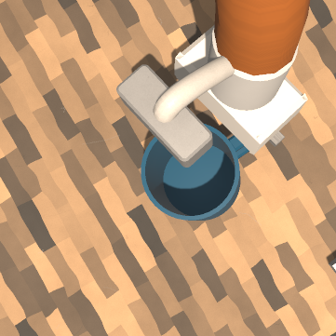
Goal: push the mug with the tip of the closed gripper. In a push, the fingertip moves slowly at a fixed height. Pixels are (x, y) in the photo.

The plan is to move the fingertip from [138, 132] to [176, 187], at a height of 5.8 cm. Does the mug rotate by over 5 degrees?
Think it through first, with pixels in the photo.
In the photo, it goes mostly down.
The center of mass is at [202, 173].
The push's line passes left of the center of mass.
Pushing down, left of the center of mass, turns it counterclockwise.
Answer: Yes
